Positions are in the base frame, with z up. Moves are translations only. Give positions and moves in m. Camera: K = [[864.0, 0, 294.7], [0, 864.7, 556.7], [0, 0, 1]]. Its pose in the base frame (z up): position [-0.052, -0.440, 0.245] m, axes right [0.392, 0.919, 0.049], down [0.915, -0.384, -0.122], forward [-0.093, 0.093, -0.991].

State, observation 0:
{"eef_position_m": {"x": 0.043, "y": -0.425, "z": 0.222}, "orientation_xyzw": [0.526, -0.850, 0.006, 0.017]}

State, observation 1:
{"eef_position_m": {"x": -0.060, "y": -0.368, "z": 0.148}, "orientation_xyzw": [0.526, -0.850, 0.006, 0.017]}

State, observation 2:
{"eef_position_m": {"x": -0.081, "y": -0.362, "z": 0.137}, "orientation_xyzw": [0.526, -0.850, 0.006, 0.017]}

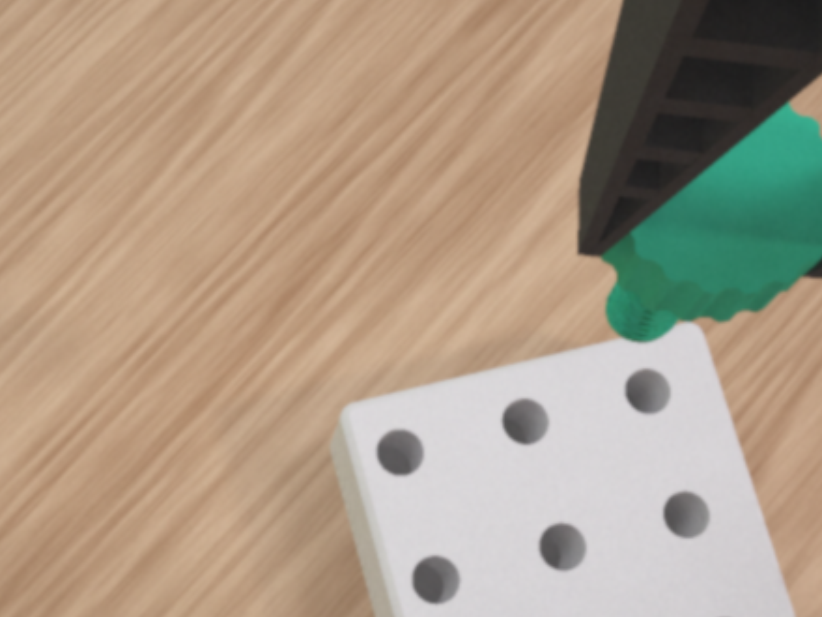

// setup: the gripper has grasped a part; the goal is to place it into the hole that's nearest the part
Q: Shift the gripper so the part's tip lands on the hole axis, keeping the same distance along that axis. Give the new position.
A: {"x": -0.082, "y": -0.356, "z": 0.137}
